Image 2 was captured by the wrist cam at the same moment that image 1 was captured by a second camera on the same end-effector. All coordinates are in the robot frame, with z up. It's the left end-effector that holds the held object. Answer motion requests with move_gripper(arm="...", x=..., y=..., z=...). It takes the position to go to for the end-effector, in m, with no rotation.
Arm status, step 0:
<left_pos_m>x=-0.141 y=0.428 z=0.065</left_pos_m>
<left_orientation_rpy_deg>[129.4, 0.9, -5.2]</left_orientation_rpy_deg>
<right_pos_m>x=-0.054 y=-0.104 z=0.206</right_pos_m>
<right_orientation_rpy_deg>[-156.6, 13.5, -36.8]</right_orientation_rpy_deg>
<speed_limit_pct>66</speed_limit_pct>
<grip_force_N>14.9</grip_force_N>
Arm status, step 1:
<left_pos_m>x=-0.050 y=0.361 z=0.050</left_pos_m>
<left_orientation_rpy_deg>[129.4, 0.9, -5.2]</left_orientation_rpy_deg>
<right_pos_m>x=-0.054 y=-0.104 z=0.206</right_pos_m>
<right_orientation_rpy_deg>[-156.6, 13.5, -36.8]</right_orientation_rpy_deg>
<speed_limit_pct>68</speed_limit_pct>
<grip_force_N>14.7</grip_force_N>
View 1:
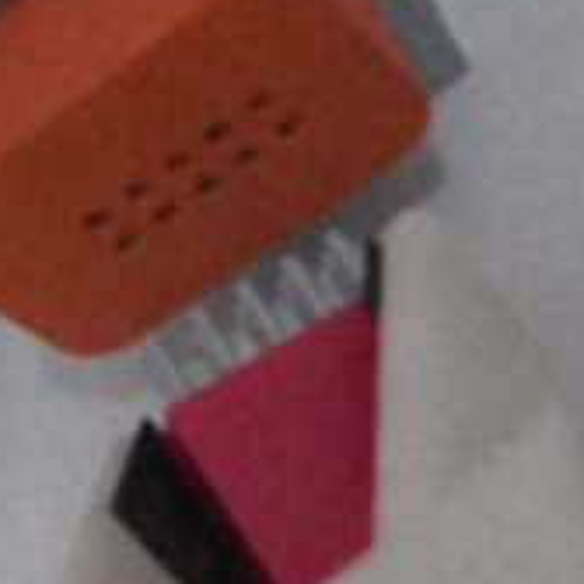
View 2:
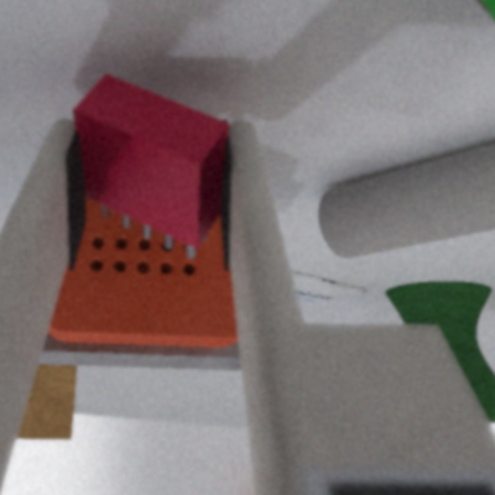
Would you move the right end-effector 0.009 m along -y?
move_gripper(arm="right", x=-0.054, y=-0.113, z=0.206)
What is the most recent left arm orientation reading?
[129.4, 0.9, -5.2]
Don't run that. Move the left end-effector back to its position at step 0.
move_gripper(arm="left", x=-0.141, y=0.428, z=0.065)
